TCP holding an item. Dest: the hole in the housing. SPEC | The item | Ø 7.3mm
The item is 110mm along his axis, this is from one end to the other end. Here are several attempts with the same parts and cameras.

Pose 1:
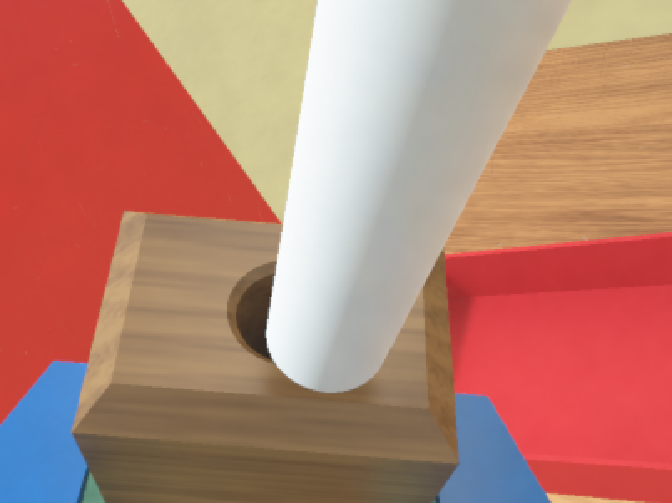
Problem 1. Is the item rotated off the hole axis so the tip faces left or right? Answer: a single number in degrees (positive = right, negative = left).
-3
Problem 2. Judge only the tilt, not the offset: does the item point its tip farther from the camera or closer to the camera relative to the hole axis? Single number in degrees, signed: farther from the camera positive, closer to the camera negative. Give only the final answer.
+5
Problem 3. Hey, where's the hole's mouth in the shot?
(293, 311)
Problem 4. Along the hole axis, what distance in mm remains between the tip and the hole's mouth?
2.6 mm

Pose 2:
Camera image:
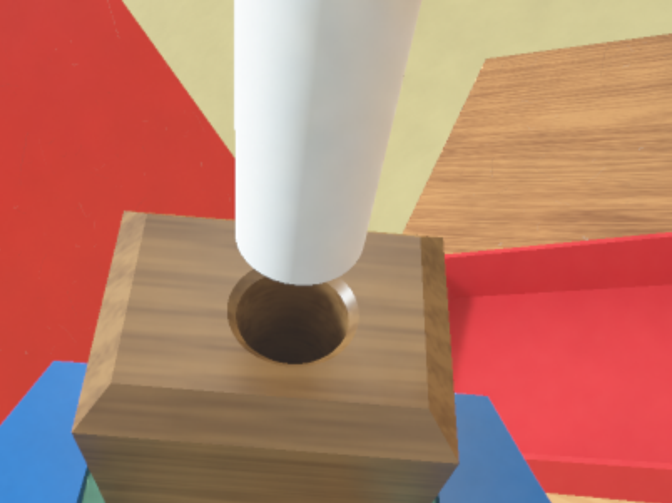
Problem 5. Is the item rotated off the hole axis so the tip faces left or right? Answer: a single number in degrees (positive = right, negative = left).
0
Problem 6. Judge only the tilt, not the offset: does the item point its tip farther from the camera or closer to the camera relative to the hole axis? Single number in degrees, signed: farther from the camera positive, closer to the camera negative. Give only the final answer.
0
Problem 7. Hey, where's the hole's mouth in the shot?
(293, 311)
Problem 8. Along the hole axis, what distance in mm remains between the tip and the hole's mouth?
7.2 mm

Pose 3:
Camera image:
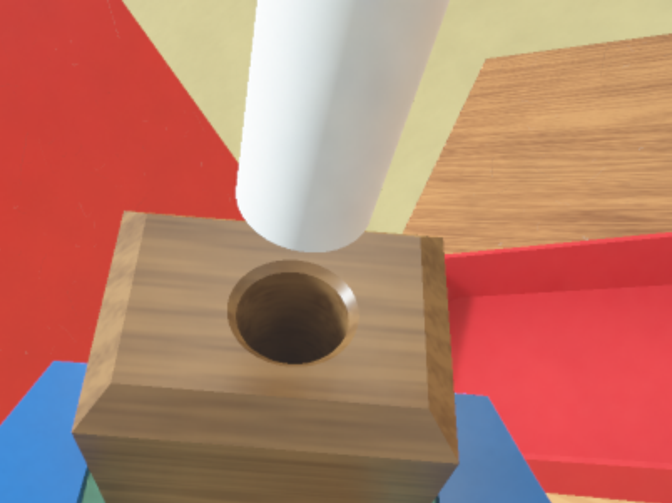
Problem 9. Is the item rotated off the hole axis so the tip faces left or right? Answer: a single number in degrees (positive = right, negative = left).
-5
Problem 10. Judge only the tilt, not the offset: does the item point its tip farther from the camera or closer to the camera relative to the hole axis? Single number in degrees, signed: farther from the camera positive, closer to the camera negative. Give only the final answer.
0
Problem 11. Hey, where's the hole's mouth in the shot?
(293, 311)
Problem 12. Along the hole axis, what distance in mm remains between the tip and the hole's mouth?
9.9 mm

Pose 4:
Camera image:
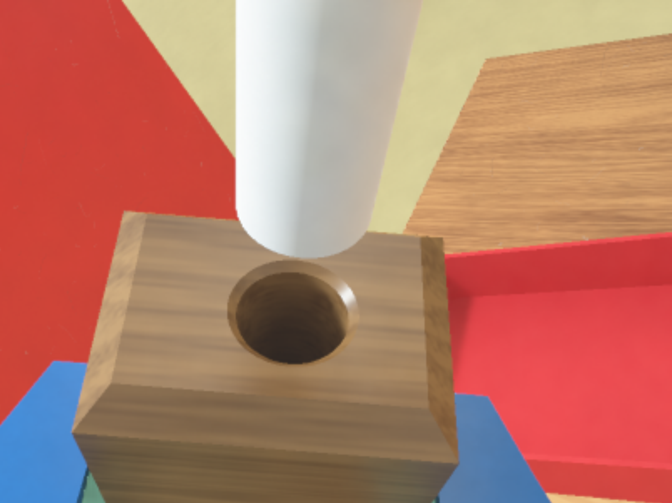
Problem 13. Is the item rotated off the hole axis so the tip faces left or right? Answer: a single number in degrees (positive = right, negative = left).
0
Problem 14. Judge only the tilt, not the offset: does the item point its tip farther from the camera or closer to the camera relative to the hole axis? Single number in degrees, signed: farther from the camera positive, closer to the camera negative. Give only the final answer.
0
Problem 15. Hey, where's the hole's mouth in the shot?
(293, 311)
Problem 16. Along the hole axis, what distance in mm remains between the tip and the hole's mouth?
9.3 mm

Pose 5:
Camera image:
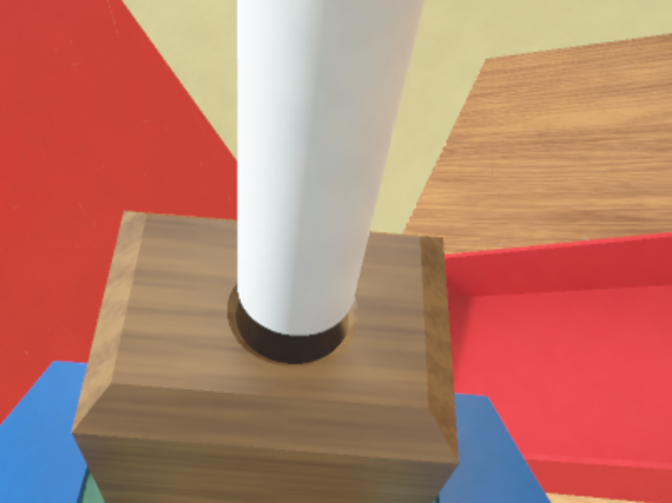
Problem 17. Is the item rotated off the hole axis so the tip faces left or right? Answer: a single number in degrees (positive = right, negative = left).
0
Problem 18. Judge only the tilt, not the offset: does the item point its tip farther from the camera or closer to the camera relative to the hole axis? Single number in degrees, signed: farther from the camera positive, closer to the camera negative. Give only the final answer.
0
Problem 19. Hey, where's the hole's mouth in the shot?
(293, 311)
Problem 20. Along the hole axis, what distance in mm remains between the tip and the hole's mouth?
2.5 mm

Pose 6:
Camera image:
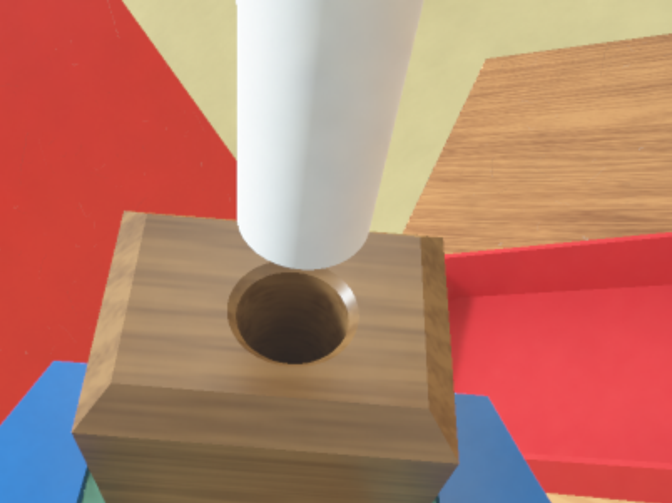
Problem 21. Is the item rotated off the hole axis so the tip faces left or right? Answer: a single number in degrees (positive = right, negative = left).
0
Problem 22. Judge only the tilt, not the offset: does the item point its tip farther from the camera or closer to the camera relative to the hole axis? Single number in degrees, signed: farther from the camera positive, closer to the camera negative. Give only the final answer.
0
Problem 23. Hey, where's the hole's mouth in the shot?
(293, 311)
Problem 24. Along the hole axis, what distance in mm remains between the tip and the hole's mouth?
8.5 mm

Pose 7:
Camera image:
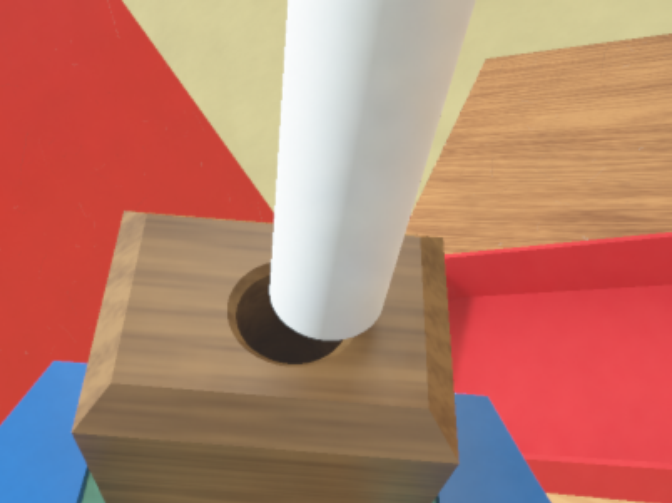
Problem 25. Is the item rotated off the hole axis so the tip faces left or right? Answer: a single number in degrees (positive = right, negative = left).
0
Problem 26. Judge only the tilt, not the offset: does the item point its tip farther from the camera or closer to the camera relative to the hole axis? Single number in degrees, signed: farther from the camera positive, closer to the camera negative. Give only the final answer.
0
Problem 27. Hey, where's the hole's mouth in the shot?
(293, 311)
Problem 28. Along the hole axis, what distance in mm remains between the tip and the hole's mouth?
1.7 mm

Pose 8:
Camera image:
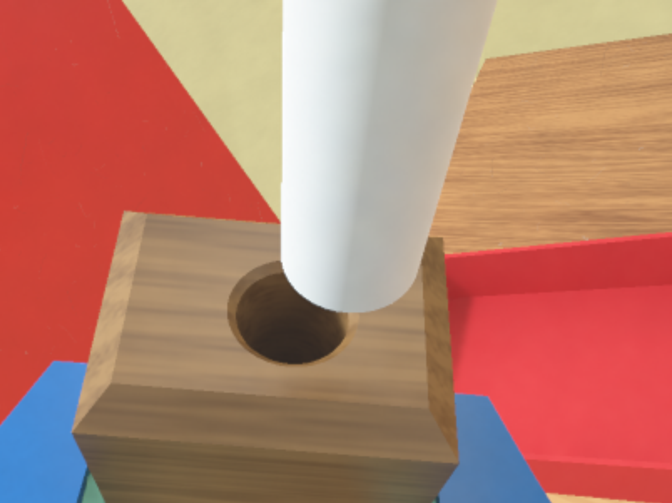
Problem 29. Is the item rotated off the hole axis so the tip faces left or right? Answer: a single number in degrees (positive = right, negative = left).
+3
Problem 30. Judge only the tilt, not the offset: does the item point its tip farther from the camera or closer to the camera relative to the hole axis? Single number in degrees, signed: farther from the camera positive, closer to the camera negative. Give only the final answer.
+3
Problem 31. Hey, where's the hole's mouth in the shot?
(293, 311)
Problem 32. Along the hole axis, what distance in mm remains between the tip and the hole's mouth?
8.5 mm
